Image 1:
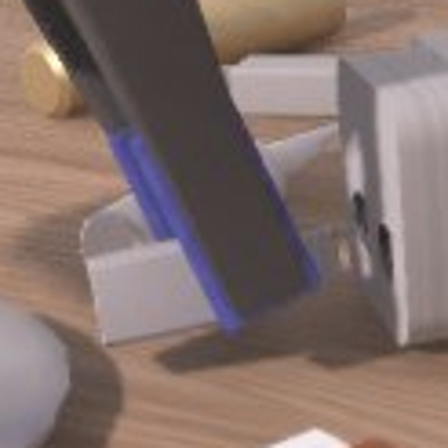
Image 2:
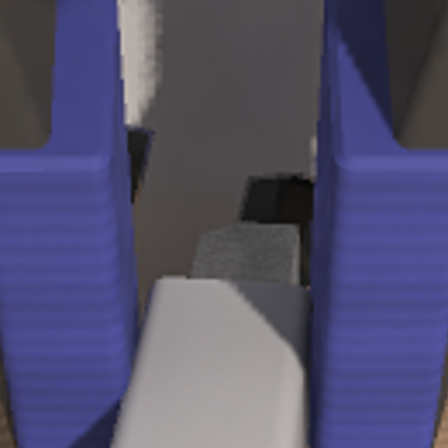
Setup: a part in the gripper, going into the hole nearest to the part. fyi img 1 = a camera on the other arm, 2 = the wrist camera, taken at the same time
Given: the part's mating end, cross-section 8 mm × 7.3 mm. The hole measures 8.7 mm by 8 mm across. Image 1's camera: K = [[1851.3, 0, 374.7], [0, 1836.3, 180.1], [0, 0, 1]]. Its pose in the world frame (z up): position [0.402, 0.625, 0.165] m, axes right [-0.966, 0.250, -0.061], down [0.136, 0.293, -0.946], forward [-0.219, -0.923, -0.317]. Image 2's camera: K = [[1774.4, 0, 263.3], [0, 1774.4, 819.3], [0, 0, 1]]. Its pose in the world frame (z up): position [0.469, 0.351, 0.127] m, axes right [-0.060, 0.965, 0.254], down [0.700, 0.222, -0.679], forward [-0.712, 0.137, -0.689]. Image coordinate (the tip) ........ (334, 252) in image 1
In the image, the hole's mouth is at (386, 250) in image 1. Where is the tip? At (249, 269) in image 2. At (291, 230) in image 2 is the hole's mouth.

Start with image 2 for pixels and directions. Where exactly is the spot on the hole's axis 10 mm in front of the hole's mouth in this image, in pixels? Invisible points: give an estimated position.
(284, 292)
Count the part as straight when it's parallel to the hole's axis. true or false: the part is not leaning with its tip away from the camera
true
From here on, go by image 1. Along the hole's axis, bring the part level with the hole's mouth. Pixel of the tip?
(381, 245)
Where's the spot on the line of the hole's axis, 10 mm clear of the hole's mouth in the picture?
(323, 259)
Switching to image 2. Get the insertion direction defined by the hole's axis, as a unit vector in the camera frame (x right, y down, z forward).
[0.06, -0.70, 0.71]
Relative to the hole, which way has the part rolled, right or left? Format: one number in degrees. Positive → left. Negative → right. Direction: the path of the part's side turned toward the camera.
14
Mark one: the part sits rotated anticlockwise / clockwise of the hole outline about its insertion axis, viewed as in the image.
anticlockwise
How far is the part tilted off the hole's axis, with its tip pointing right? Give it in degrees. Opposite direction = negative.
1
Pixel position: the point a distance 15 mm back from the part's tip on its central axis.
(228, 386)
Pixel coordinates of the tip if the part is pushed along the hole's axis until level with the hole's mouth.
(256, 222)
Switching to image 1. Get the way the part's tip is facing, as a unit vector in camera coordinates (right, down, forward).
[0.96, -0.20, 0.18]
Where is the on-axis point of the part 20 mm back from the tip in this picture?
(209, 278)
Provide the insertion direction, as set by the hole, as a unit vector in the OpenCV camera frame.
[0.97, -0.14, 0.22]
